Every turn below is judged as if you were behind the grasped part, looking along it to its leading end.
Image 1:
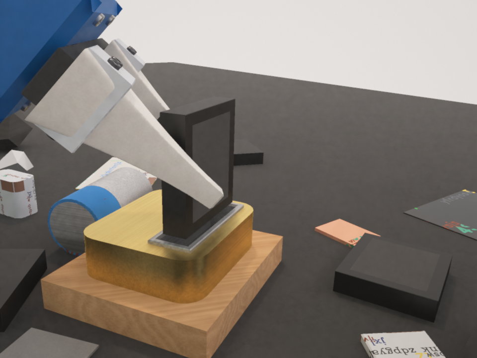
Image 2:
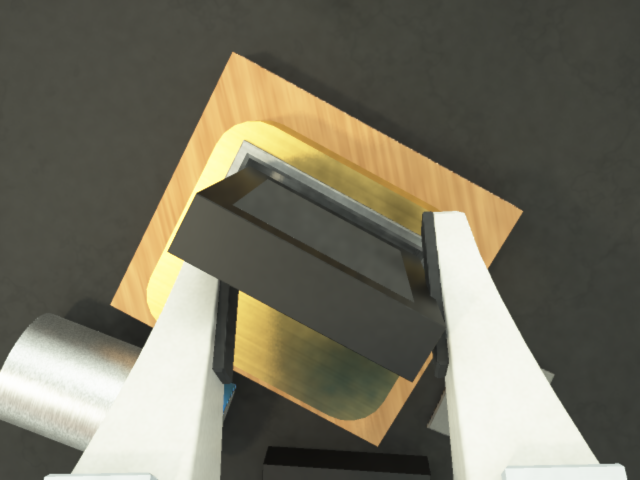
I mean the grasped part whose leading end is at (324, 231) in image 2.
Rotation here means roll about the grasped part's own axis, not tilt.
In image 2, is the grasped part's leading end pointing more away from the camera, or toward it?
Away

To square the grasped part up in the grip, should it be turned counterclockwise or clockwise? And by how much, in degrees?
Counterclockwise, 32°

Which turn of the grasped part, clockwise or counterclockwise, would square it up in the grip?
Counterclockwise
